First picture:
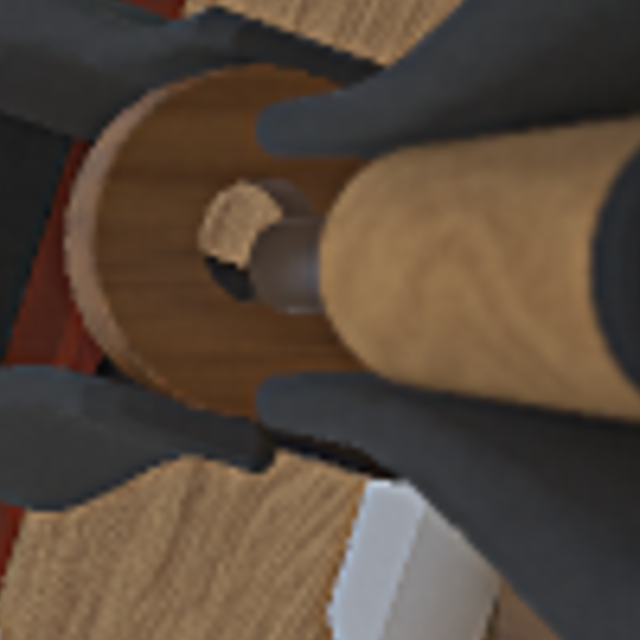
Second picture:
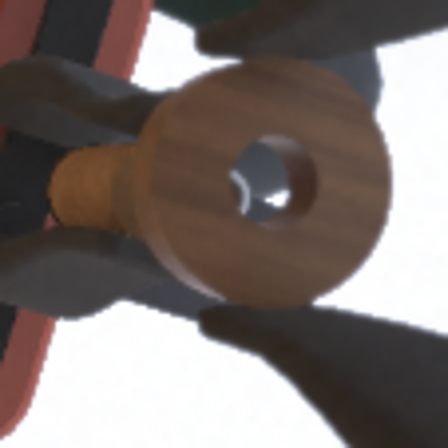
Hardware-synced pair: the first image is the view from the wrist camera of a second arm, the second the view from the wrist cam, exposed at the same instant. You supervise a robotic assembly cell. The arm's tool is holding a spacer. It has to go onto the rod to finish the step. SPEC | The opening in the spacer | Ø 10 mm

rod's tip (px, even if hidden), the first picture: (288, 264)
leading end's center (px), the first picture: (263, 241)
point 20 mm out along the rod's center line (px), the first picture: (205, 263)
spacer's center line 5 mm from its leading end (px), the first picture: (242, 241)
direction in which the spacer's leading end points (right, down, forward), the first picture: [0.15, 0.00, -0.99]
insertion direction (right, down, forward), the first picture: [0.15, 0.00, -0.99]
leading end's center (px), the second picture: (246, 182)
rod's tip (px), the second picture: (225, 196)
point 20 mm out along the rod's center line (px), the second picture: (293, 199)
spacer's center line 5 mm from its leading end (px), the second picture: (263, 182)
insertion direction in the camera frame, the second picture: [-0.13, 0.02, 0.99]
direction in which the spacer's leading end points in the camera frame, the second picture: [-0.13, 0.02, 0.99]
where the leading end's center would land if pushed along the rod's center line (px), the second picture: (226, 181)
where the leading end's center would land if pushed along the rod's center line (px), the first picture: (292, 240)

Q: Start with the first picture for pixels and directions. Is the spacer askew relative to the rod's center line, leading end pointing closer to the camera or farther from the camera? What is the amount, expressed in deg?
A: 0°

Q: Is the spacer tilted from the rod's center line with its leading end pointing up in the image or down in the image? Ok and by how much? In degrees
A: 0°

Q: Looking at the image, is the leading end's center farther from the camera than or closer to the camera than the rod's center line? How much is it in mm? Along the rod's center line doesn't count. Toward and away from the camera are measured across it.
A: farther, 0.3 mm
